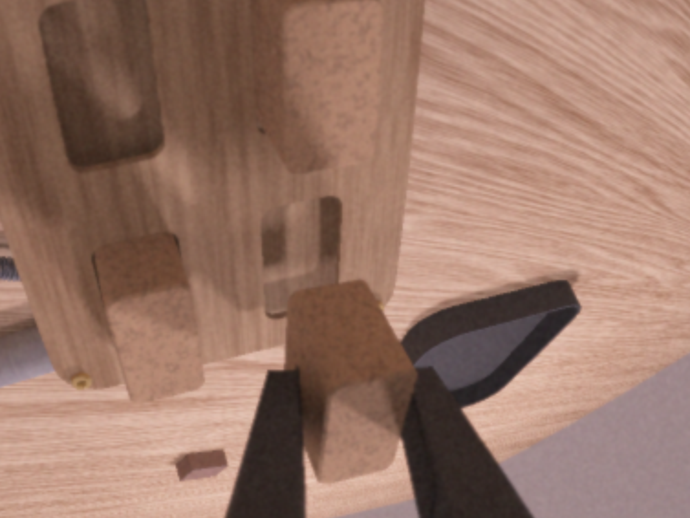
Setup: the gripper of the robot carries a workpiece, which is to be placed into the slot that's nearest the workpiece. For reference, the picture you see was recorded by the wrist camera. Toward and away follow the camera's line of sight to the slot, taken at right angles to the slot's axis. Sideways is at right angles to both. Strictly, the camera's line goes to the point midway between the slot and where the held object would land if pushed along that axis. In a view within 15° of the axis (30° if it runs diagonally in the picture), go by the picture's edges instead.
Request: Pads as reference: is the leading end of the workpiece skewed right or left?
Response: left

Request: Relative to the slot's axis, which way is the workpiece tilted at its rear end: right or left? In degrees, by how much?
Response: 1 degree left

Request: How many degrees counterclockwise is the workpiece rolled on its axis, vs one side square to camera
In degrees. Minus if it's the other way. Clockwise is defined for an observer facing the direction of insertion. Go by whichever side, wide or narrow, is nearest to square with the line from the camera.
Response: -20

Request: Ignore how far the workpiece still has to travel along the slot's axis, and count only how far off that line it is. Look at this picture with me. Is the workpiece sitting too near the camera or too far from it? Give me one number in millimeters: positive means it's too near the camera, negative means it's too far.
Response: -3.2 mm

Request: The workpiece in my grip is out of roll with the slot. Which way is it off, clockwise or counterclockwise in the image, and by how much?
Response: Clockwise, by 3°.

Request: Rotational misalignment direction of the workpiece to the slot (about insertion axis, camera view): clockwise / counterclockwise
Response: clockwise

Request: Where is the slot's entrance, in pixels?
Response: [302, 261]

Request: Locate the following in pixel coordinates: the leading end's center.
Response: [322, 339]

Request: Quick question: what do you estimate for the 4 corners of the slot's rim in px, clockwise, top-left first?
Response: [259, 210], [343, 193], [337, 304], [265, 322]

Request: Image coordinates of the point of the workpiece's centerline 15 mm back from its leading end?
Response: [346, 391]

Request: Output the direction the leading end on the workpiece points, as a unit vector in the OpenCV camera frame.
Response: [-0.28, -0.66, 0.70]

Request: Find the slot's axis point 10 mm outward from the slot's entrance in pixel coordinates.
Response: [316, 289]

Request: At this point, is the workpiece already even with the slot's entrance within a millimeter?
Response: no

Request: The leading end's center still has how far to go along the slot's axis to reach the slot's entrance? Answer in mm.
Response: 20.7 mm

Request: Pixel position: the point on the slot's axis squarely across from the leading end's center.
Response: [334, 322]

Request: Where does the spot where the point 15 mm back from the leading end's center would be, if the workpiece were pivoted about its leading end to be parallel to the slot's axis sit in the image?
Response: [348, 391]

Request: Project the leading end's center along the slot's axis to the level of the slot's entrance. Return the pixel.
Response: [292, 277]
